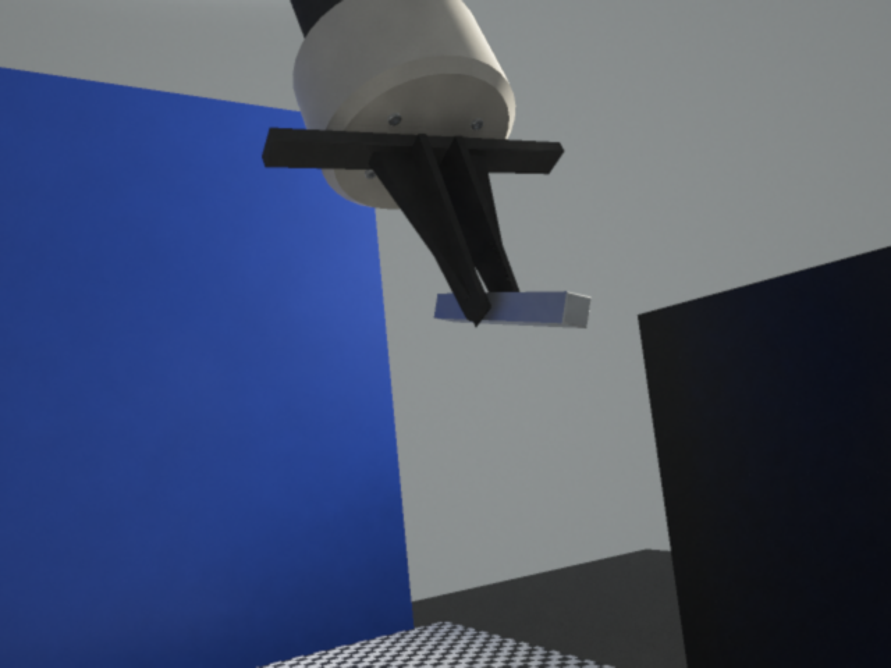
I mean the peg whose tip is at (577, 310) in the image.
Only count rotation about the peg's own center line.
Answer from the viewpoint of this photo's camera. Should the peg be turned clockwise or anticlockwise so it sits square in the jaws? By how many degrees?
14 degrees anticlockwise
